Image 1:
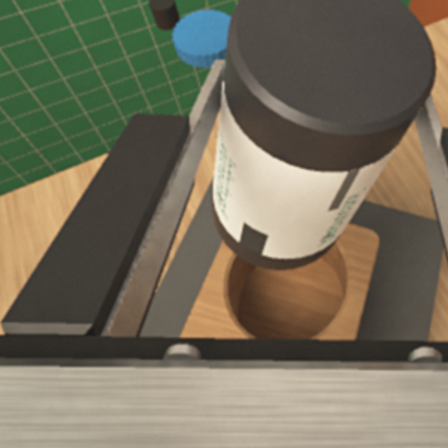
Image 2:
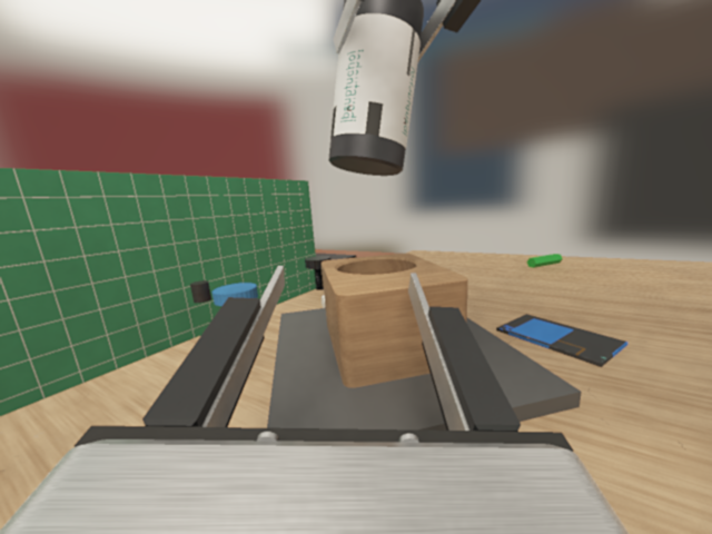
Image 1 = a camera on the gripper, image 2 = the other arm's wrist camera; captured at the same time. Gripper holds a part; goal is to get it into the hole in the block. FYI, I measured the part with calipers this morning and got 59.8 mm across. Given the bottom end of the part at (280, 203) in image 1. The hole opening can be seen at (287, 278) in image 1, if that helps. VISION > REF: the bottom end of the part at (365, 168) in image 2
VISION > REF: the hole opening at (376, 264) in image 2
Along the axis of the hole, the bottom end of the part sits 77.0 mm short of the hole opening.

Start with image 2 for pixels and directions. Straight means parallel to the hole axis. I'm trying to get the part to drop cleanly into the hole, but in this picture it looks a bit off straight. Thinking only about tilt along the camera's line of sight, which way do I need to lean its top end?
Toward the camera
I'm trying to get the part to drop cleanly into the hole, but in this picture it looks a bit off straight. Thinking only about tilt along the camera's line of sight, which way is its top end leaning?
Away from the camera
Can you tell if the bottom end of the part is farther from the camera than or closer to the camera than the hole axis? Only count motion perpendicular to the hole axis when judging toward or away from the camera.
farther
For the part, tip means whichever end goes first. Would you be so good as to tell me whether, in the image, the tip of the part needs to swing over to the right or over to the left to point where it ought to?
It needs to swing 10° over to the right.
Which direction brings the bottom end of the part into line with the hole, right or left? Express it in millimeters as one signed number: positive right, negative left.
5.0
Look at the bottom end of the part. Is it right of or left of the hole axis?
left
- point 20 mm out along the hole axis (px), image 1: (286, 266)
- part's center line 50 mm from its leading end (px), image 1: (299, 149)
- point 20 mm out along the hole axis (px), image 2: (375, 240)
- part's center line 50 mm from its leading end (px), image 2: (373, 101)
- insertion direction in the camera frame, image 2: [0.05, 0.97, 0.25]
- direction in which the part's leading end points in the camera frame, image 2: [-0.12, 0.98, 0.15]
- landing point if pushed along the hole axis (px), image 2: (370, 262)
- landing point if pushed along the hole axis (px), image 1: (288, 260)
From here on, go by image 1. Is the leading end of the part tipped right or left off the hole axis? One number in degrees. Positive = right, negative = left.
-11
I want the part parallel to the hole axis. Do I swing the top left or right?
left
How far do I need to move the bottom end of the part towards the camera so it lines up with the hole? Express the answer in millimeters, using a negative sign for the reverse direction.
9.5
